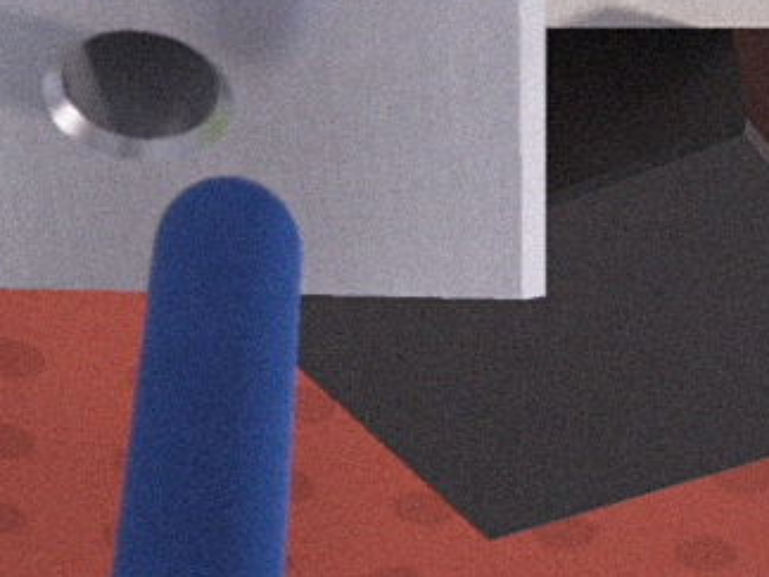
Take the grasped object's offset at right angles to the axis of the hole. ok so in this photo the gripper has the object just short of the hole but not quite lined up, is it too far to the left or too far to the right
too far to the right
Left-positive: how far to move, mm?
4.5 mm
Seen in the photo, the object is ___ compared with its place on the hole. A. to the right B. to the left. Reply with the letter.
A
